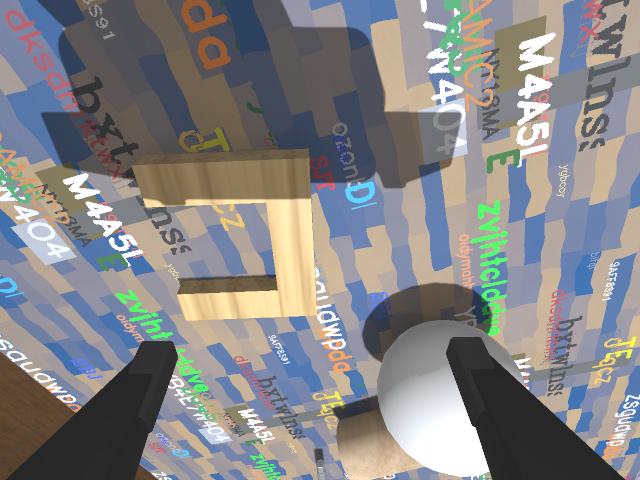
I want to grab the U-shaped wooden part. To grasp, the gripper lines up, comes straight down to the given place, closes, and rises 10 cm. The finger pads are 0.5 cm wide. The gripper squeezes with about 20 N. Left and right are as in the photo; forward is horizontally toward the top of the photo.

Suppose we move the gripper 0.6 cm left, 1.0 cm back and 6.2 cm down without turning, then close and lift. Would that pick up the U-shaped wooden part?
No.

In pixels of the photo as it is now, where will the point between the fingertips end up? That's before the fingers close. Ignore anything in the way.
[298, 250]

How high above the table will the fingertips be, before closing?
1.3 cm

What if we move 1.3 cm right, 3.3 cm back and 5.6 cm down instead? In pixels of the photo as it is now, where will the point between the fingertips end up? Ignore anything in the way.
[340, 295]

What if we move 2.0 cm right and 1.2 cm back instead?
[377, 372]
